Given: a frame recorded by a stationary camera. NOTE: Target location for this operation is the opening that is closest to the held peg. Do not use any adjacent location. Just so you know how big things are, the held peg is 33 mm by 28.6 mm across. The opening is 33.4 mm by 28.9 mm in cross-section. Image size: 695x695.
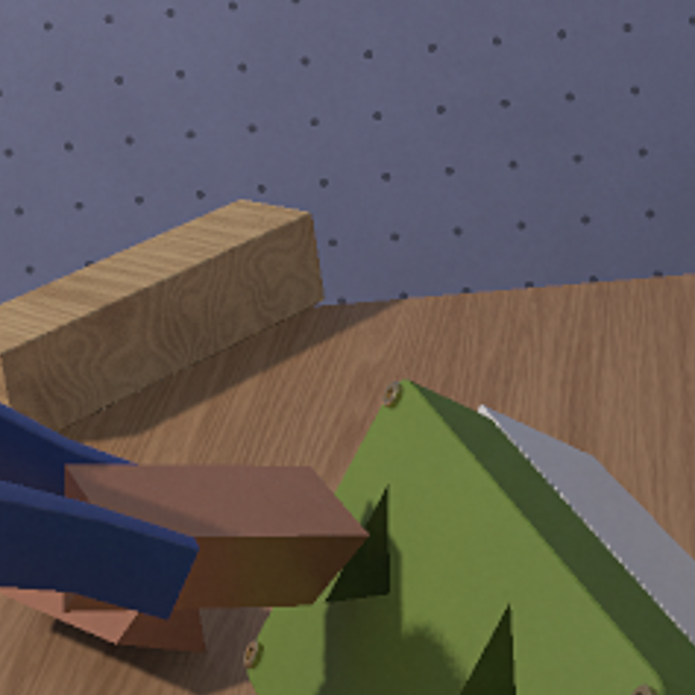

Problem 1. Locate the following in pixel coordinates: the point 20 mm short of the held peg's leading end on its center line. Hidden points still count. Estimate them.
[255, 536]

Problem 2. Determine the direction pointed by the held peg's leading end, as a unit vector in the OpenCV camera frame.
[0.89, 0.10, 0.45]

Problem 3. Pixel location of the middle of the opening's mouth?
[366, 559]

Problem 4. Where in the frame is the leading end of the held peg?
[329, 535]

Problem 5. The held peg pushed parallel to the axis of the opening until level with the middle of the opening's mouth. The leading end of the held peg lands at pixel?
[360, 548]

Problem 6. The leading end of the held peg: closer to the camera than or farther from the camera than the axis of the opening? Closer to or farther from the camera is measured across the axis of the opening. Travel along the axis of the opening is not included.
farther

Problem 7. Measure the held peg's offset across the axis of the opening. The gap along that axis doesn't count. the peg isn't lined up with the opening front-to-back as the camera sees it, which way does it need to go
forward, toward the camera

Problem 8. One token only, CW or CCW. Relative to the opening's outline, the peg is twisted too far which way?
CCW

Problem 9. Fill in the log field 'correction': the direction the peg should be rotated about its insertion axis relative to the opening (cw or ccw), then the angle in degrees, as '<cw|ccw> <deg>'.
cw 25

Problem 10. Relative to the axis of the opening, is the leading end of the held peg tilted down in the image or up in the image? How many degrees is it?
21 degrees up

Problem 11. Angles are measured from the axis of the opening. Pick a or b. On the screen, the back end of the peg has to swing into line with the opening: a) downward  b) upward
b

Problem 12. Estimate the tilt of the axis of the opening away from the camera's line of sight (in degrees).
65

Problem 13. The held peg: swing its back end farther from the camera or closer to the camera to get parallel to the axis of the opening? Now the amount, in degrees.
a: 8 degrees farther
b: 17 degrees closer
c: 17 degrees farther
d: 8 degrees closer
a

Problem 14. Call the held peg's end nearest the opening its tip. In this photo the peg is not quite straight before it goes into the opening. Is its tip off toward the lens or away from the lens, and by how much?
Away from the lens, 8°
